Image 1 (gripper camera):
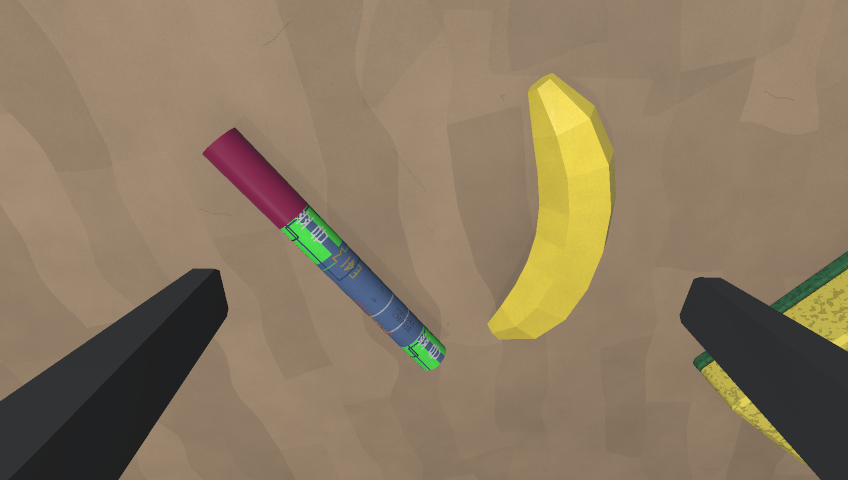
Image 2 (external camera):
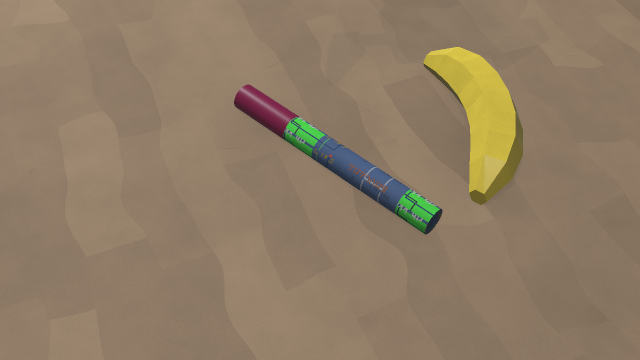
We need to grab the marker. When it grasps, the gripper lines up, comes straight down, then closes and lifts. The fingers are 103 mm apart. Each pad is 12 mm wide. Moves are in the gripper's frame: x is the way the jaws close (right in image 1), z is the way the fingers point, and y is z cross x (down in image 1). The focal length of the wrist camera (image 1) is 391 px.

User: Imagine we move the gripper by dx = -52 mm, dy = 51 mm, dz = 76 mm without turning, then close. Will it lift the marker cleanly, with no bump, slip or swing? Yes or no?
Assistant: No
